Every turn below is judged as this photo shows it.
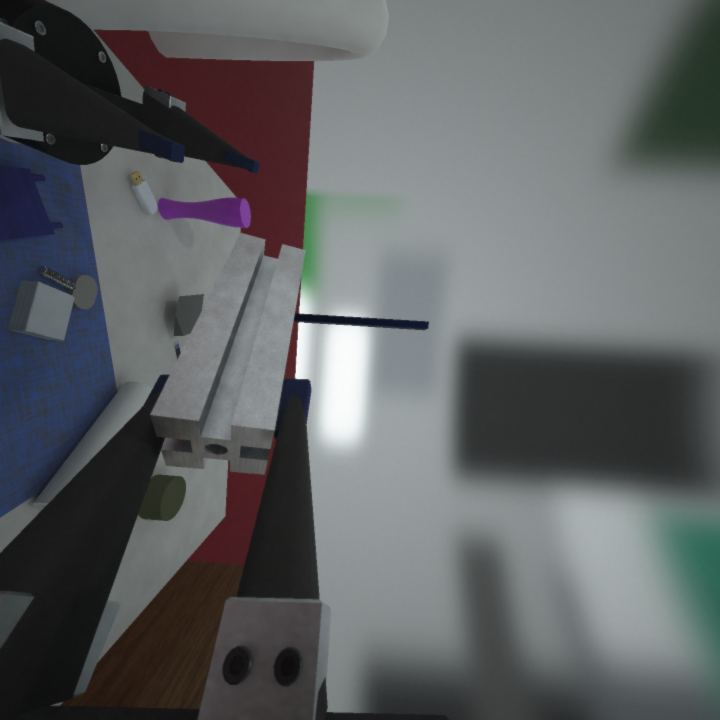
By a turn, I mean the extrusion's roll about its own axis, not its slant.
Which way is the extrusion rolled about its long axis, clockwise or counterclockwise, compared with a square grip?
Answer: Clockwise
